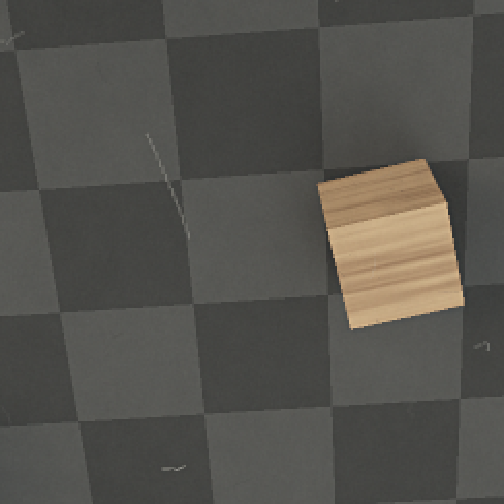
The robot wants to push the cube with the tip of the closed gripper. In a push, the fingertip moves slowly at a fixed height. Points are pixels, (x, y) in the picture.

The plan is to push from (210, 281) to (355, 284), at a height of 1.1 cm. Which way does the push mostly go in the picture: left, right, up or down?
right

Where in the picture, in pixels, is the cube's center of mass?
(388, 242)

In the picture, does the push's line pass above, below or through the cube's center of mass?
Below it

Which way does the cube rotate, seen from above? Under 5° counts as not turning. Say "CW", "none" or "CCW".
CCW
